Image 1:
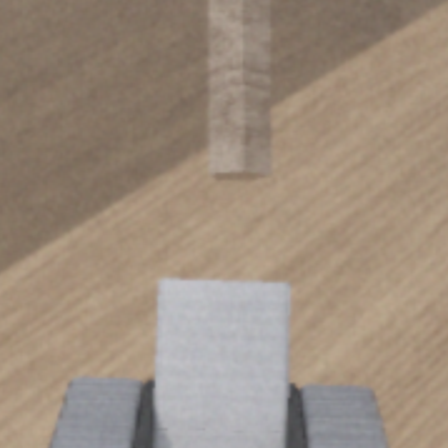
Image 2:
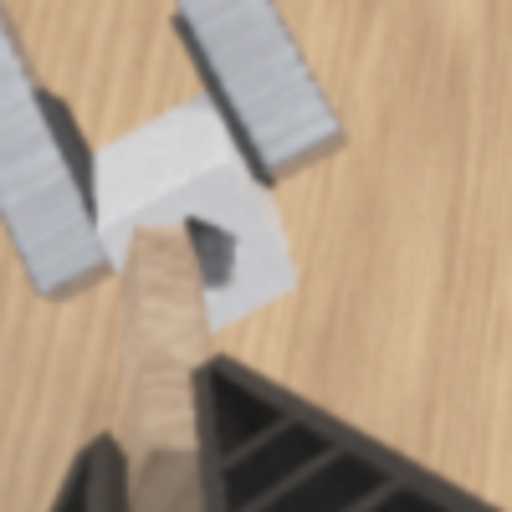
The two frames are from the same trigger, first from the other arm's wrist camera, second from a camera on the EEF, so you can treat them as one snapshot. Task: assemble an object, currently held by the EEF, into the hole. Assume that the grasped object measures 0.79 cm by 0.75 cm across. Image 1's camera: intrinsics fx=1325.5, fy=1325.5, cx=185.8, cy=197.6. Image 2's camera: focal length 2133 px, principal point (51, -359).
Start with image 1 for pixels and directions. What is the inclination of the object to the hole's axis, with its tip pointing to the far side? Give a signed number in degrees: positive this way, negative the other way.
+6.1

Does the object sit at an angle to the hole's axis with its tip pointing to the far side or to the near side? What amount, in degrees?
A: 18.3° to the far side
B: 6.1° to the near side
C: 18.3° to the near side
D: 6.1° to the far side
D

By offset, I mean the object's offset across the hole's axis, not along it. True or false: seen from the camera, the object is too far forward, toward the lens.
True

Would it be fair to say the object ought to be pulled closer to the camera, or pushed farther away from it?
pushed

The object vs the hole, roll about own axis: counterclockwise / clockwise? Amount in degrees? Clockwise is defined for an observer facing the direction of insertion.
25.5° counterclockwise

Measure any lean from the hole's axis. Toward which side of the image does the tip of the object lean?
Right
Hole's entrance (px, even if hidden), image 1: (223, 292)
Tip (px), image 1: (238, 176)
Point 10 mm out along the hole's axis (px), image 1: (226, 217)
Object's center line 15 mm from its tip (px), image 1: (238, 60)
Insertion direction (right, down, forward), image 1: [-0.03, 0.97, -0.26]
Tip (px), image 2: (160, 258)
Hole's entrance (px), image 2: (197, 258)
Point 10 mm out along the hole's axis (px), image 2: (205, 296)
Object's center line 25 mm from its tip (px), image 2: (168, 338)
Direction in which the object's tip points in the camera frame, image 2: [0.02, 0.01, 1.00]
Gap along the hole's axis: 13.6 mm
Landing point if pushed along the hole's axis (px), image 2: (153, 208)
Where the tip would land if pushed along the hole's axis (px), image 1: (236, 282)

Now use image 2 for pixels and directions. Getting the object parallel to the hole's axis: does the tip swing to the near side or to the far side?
Near side

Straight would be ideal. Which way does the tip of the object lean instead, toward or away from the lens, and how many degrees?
Away from the lens, 6.3°
